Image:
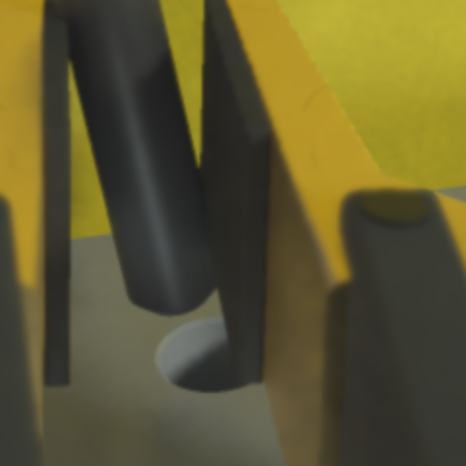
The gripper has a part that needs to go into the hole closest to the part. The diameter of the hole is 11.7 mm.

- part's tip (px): [178, 296]
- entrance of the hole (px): [216, 353]
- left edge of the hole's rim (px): [159, 359]
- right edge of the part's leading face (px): [209, 290]
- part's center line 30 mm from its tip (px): [113, 25]
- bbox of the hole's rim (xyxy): [159, 319, 273, 389]
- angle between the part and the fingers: 90.4°
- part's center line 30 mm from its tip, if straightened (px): [141, 20]
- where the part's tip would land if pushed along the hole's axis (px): [186, 357]
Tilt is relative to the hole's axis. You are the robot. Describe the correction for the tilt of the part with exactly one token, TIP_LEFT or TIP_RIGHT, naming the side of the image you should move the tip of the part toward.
TIP_LEFT
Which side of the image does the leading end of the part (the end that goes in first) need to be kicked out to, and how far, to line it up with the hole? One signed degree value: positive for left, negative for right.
5.3°
